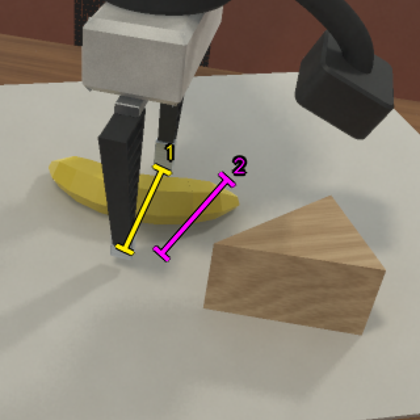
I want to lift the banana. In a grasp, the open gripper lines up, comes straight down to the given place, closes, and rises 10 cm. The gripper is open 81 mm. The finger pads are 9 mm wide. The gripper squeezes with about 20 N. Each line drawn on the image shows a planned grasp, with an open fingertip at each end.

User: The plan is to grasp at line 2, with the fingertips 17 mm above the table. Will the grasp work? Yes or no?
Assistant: No
